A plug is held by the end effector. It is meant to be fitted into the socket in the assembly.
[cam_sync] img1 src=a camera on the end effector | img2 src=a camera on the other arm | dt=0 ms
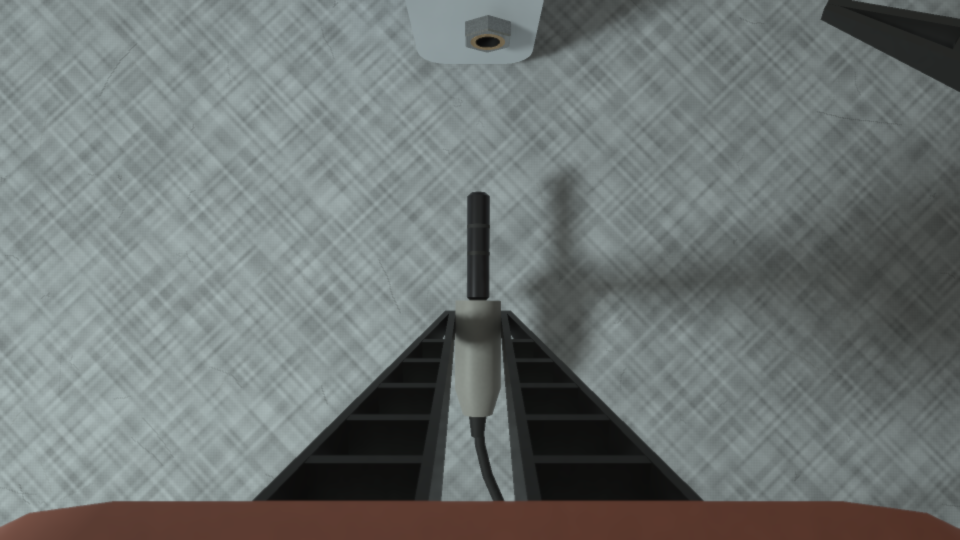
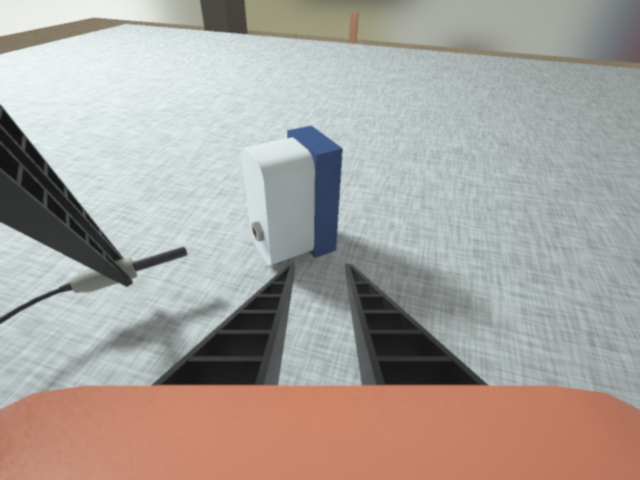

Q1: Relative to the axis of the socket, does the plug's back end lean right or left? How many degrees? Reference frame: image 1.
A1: 0.2° left

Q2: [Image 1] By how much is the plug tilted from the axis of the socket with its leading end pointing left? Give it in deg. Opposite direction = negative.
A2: -0.2

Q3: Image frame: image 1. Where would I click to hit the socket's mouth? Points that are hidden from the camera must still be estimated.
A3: [487, 42]

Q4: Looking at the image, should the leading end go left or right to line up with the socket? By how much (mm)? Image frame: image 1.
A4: 2.6 mm right

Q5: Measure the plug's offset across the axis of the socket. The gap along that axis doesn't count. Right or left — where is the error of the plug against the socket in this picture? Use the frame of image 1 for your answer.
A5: Left

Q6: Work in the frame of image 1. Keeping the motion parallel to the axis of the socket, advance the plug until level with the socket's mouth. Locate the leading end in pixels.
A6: [478, 42]

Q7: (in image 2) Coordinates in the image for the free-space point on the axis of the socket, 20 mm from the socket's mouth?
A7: [224, 241]

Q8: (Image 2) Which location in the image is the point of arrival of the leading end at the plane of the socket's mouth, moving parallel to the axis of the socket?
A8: [253, 230]

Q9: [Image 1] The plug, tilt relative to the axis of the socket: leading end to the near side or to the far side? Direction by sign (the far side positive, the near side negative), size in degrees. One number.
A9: -0.3

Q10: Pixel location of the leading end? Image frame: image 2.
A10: [186, 250]

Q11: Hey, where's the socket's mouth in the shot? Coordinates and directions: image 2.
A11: [254, 232]

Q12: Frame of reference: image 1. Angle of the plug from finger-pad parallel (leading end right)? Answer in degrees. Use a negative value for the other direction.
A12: 0.2

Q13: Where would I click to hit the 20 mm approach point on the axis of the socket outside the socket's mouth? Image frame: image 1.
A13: [487, 111]

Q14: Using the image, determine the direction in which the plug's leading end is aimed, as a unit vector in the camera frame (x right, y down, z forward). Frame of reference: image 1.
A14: [0.00, -1.00, 0.05]

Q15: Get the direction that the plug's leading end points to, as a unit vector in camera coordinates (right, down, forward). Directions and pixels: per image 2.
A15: [0.87, -0.30, 0.39]

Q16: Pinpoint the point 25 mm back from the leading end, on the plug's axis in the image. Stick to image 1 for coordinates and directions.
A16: [478, 282]

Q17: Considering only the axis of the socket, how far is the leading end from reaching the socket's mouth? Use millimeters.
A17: 43.0 mm

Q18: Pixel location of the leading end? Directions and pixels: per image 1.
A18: [478, 193]

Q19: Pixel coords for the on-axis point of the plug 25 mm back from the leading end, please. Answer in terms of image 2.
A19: [143, 264]

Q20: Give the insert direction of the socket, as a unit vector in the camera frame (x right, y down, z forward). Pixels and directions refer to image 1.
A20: [0.00, -1.00, 0.05]
